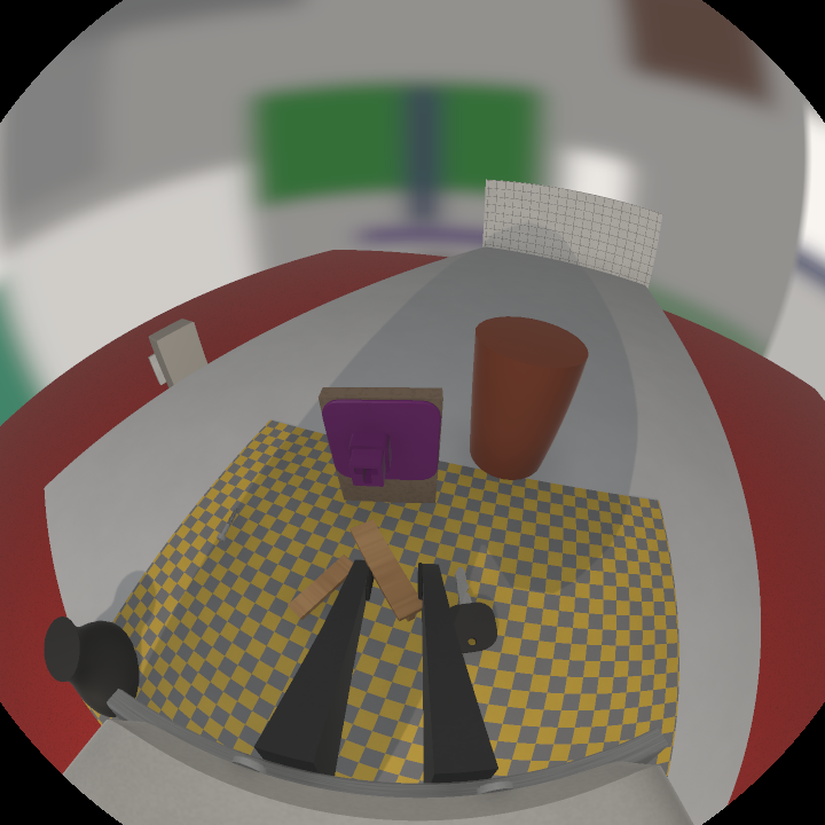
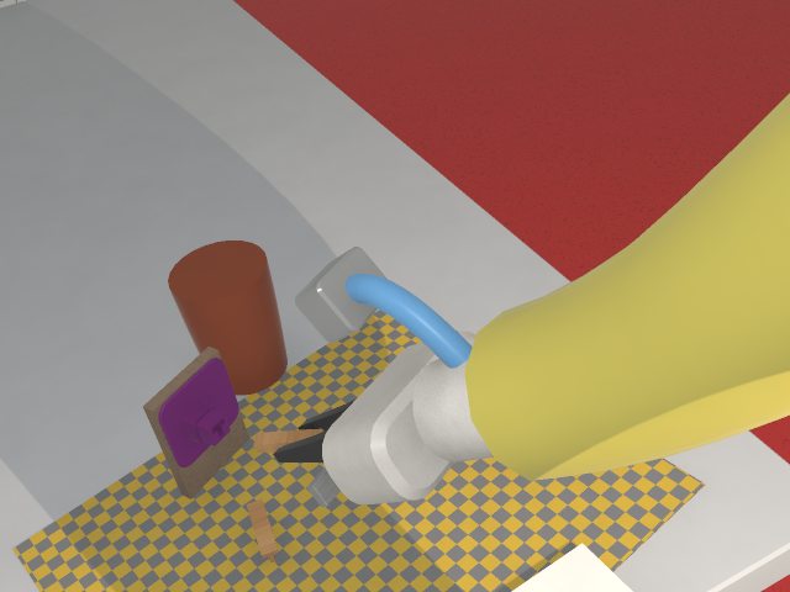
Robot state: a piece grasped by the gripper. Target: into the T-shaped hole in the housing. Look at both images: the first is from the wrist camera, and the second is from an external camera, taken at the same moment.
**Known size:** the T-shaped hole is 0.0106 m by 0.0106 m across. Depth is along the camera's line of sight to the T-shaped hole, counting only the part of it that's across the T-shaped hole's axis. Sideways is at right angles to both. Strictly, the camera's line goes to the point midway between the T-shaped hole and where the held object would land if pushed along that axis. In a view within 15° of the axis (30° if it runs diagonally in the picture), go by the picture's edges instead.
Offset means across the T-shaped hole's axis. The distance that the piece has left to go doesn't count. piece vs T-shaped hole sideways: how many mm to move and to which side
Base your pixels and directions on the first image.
1.8 mm, left

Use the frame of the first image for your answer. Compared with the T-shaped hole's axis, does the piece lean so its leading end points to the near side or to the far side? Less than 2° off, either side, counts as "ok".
Far side

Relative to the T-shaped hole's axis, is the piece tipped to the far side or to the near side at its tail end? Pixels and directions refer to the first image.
Near side

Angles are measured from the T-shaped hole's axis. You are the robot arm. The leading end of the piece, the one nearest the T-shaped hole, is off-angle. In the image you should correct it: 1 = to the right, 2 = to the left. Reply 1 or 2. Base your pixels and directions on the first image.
1
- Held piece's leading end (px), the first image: (362, 530)
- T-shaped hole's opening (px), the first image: (366, 476)
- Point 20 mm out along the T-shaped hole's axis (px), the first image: (360, 513)
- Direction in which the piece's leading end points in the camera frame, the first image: [-0.49, -0.54, 0.69]
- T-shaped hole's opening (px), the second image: (219, 430)
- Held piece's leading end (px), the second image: (256, 445)
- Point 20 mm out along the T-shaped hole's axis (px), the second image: (244, 441)
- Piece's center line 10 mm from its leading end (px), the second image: (273, 443)
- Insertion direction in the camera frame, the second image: [-0.82, -0.25, 0.51]
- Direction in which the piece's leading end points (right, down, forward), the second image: [-0.99, 0.08, 0.13]
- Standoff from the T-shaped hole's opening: 27.3 mm
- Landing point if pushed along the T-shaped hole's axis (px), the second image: (221, 429)
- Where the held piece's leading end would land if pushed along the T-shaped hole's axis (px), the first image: (370, 477)

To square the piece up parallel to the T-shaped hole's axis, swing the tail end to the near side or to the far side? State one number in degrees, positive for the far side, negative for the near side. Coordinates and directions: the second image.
-17
